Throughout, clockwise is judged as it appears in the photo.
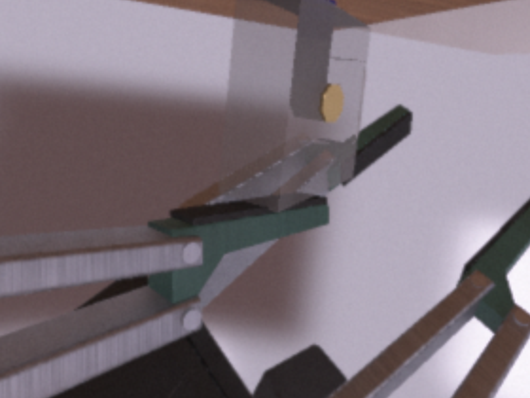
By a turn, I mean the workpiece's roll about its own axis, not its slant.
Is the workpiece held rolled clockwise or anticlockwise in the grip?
clockwise
